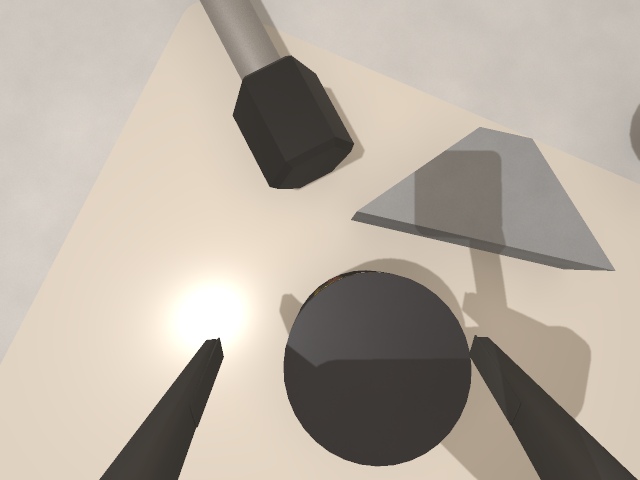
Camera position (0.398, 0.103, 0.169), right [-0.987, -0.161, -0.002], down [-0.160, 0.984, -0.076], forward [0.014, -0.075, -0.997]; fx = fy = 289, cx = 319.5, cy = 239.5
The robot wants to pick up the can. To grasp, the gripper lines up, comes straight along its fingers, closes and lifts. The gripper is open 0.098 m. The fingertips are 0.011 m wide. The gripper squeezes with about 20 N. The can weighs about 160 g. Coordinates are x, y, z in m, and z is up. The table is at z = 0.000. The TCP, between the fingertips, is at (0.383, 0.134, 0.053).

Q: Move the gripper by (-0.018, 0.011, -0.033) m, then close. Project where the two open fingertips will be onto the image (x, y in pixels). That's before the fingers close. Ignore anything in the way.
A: (275, 355) and (470, 354)

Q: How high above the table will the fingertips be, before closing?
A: 0.020 m

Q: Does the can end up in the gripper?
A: Yes

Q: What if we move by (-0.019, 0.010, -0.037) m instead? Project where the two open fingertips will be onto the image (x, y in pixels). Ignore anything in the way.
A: (278, 352) and (468, 350)

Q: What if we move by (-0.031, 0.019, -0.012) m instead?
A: (293, 396) and (523, 394)
